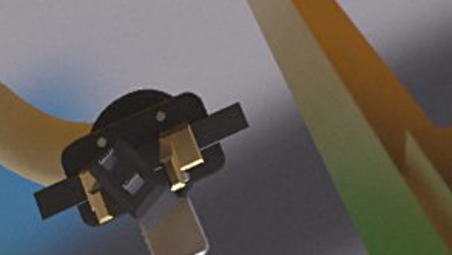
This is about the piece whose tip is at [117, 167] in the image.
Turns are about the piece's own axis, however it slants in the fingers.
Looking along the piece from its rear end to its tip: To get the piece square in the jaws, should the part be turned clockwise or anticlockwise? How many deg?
25 deg anticlockwise

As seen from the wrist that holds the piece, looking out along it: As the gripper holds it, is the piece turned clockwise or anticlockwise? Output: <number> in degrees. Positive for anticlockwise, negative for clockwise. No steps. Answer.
-25

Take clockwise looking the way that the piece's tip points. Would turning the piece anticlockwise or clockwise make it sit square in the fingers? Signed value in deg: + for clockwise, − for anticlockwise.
-25

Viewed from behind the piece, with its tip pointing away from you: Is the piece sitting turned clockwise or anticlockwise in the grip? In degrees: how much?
25 deg clockwise
